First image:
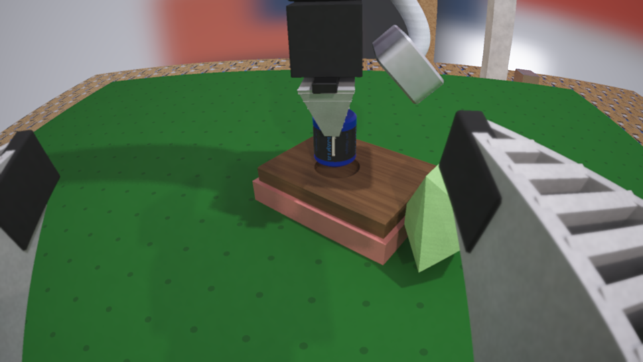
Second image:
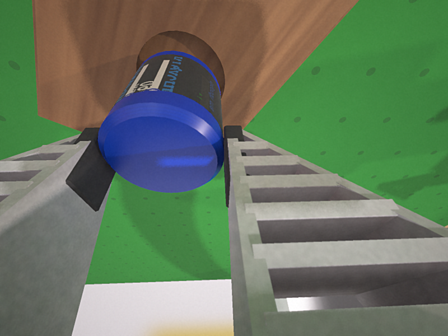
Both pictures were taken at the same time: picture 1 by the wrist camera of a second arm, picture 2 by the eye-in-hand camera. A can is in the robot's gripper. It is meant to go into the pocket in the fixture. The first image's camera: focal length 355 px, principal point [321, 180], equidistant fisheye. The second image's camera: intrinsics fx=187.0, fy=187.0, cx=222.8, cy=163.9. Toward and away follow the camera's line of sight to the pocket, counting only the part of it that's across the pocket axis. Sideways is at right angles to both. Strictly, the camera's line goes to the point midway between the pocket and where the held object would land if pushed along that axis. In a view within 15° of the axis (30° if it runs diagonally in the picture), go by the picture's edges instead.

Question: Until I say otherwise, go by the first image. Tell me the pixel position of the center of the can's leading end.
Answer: [335, 157]
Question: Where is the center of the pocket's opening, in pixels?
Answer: [337, 166]
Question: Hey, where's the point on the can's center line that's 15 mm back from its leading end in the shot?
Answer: [334, 140]
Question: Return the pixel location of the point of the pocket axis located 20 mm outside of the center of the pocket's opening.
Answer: [337, 143]
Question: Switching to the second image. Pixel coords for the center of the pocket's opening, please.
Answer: [182, 82]
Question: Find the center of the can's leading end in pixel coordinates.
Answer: [179, 94]
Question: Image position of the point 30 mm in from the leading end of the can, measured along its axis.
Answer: [168, 144]
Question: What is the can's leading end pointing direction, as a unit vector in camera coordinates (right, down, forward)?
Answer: [-0.04, -0.74, 0.68]
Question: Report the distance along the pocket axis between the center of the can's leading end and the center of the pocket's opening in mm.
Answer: 7.4 mm
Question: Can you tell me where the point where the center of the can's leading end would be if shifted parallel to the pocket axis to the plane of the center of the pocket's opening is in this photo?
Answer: [181, 86]
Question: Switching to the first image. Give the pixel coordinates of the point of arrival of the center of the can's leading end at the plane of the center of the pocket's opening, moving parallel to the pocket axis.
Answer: [335, 165]
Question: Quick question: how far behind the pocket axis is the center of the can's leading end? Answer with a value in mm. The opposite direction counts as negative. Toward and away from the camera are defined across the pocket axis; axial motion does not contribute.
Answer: 0.4
